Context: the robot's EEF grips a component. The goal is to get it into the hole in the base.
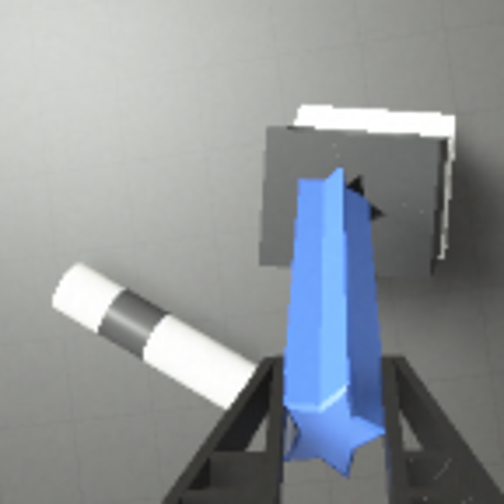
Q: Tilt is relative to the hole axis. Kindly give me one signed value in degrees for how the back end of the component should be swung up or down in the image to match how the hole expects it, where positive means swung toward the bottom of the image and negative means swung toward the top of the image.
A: -16°

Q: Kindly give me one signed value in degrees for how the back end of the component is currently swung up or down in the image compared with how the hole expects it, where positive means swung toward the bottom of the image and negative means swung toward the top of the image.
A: +16°

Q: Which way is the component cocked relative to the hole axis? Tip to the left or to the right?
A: left

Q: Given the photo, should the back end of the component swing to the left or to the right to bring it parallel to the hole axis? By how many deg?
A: 8 deg left

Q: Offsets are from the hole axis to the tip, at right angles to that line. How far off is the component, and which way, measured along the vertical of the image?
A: 5.4 mm toward the top

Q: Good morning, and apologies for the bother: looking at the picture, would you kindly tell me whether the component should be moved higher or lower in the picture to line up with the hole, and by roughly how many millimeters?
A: Lower, by 5.4 mm
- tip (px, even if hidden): (330, 198)
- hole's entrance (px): (346, 211)
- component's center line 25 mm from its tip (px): (330, 244)
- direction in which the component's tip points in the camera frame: [0.00, -0.35, 0.94]
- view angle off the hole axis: 10 deg

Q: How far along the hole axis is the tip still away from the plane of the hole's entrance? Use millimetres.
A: Hard to tell from nearly end-on: about 17 to 44 mm. A look from the side would settle it.
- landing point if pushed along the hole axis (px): (349, 188)
